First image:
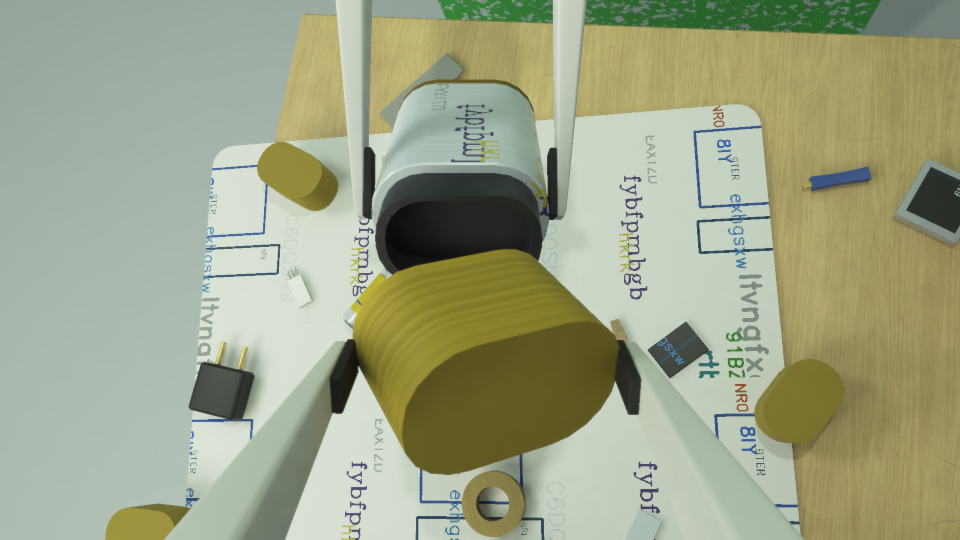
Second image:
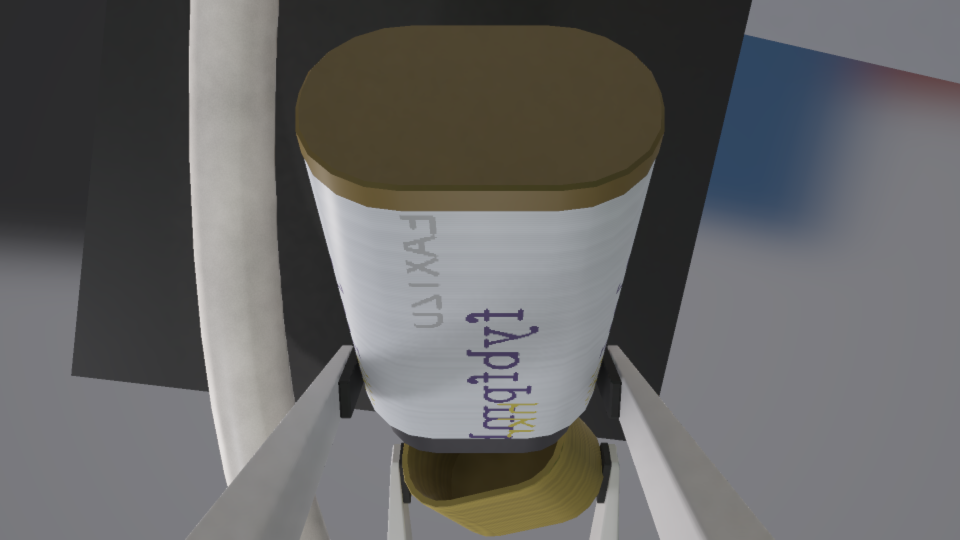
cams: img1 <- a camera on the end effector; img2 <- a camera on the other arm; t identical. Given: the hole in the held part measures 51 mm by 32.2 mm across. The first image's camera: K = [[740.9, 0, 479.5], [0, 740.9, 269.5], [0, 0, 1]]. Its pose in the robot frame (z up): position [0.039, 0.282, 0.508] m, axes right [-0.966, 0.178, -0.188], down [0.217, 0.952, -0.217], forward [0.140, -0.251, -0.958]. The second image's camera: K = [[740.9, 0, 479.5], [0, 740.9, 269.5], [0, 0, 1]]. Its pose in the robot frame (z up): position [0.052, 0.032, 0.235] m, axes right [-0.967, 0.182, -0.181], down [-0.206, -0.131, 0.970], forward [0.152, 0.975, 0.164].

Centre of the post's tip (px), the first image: (458, 242)
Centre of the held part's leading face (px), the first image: (454, 317)
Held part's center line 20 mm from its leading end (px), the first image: (488, 361)
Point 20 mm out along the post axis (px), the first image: (456, 277)
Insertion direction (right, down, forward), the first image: [0.01, -0.52, 0.86]
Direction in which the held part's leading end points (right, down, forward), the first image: [-0.44, -0.49, 0.76]
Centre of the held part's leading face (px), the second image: (480, 440)
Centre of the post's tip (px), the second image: (480, 397)
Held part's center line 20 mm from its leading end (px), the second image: (507, 461)
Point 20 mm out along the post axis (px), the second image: (480, 429)
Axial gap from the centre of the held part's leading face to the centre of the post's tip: 35 mm
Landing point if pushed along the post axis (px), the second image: (480, 386)
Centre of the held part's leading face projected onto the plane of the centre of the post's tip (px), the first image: (458, 251)
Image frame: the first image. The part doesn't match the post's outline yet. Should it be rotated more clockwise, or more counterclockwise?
It should be rotated more counterclockwise.
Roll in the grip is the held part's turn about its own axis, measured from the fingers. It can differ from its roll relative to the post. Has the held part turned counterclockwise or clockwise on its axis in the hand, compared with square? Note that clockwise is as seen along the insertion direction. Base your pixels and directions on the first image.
Clockwise
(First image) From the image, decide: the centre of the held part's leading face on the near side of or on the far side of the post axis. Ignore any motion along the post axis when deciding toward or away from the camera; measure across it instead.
Far side
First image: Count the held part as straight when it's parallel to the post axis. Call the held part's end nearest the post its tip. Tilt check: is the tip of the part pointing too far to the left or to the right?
left
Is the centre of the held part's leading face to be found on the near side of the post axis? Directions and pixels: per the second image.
No
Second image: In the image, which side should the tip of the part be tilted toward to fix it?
Right
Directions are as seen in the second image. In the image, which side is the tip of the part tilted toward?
Left
